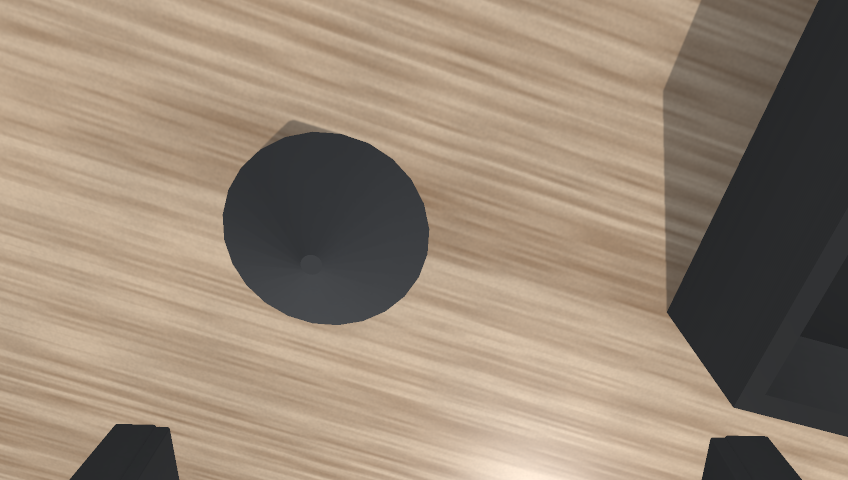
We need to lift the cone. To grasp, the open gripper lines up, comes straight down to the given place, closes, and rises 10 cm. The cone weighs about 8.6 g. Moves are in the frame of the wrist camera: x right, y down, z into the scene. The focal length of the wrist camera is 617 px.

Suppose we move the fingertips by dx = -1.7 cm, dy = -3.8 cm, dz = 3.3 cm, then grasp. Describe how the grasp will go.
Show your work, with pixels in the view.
Open fingertips: (159, 217) and (542, 221)
Their height above the table: 0.8 cm
Way in: clear.
The fingers overlap it by 0.8 cm from their tips.
They meet a corner or a slope.
That's too steep for friction to hold.
Answer: It slips out of the fingers as they lift.

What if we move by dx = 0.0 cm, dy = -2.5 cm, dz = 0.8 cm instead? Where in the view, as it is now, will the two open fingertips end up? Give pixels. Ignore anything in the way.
(196, 289) and (680, 295)
